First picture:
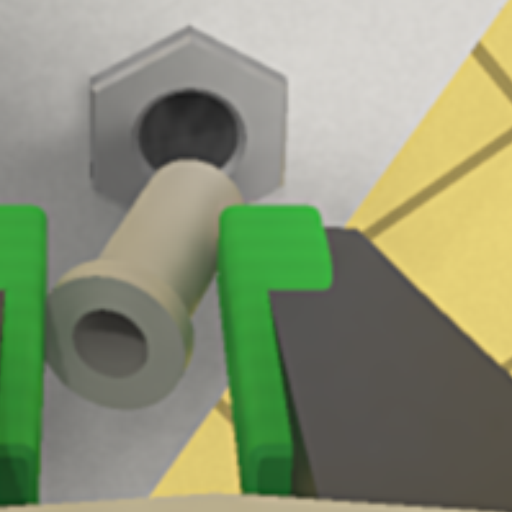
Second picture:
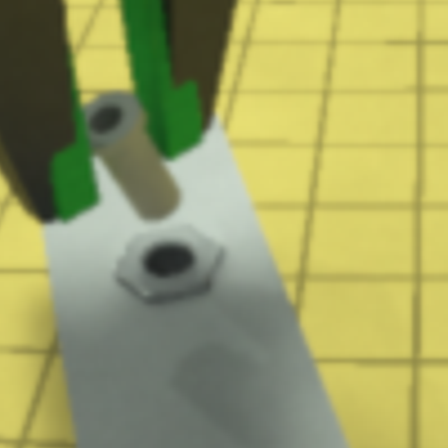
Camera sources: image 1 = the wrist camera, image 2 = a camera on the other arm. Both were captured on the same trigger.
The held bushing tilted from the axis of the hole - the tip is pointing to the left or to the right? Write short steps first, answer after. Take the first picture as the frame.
Tip at (195, 206)
10 mm back along its center line: (152, 276)
If it were straight, that would be at (202, 279)
The difference has a component of 50.2 px to the left
At about 15.04 px/mm, that's 50.2 / 15.04 = 3.3 mm
Its tail end leans asin(3.3 / 10) = 19° that way, so its tip points to the right
So: right

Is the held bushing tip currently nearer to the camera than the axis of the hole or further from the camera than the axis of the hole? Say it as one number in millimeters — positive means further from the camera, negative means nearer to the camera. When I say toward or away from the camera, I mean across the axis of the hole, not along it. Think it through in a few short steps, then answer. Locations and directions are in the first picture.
The first picture: tip at (195, 206), hole at (188, 140)
The second picture: tip at (158, 201), hole at (168, 257)
Let g be the gap along the axis, d the offset away from the first picture's camera, and s the offset to the right in the first picture
s ≈ 0.0 mm
In the first picture it looks 4.7 mm out along the axis: 0.46 g + 0.89 d = 4.7
In the second picture it looks 8.2 mm out along the axis: 0.77 g - 0.49 d + 0.41 s = 8.2
Solving: g = 10.5 mm, d = -0.2 mm
So: -0.2
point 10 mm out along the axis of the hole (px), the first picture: (195, 203)
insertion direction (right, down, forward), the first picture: [0.00, -0.45, 0.89]
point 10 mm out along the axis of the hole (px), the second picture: (159, 204)
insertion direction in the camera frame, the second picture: [0.05, 0.82, 0.57]
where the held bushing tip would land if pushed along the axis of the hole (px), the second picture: (167, 257)
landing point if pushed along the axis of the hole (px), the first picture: (188, 138)

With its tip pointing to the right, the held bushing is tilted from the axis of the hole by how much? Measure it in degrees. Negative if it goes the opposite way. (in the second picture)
16

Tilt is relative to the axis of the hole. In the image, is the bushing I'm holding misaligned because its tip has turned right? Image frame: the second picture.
Yes

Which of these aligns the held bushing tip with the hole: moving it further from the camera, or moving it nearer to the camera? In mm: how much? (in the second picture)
nearer, 0.1 mm
